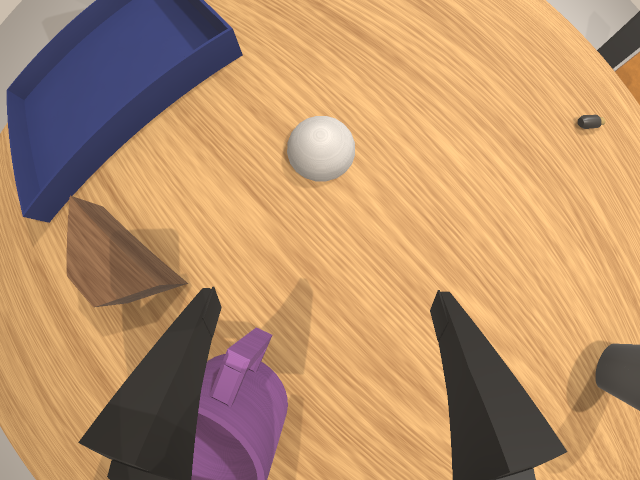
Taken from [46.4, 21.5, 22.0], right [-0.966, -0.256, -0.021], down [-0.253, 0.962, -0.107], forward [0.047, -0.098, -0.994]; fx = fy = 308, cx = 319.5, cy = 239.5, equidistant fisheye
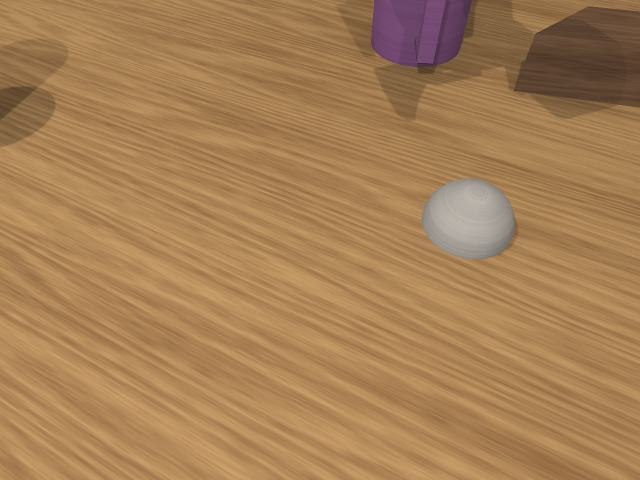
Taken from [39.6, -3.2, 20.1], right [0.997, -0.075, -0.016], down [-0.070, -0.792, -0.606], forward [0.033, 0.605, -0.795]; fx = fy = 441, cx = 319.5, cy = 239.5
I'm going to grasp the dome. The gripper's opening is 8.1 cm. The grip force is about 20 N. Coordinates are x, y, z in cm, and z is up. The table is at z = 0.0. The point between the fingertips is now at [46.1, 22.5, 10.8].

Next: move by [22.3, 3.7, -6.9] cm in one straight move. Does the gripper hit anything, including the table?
Yes

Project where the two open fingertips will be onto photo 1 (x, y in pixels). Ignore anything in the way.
[26, 249] and [80, 252]

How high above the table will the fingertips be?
3.9 cm
